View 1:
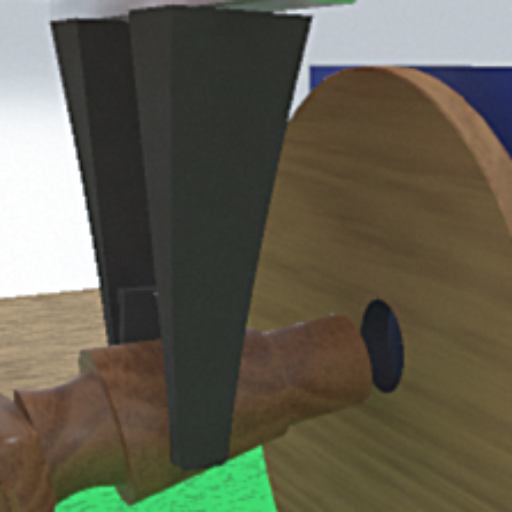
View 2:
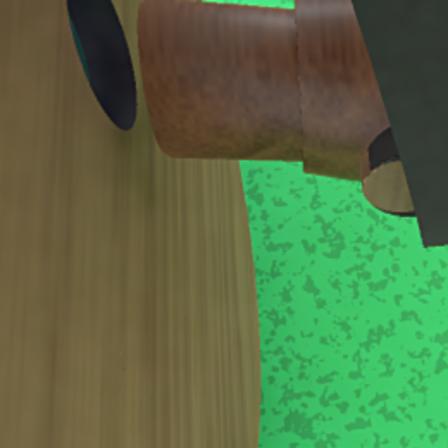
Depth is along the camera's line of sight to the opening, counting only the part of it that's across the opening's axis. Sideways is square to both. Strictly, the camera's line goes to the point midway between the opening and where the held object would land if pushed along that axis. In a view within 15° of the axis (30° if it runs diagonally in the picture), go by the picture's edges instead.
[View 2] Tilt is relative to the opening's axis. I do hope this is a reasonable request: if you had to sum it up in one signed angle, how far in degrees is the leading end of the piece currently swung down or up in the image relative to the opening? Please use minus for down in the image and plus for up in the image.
+6°
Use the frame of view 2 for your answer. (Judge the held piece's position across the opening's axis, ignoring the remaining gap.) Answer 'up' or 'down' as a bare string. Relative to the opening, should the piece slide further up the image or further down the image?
up
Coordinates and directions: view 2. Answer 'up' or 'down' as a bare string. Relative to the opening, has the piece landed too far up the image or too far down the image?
down
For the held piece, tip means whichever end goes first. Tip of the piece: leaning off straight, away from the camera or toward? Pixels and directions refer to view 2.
Toward
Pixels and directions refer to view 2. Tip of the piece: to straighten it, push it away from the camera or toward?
Away
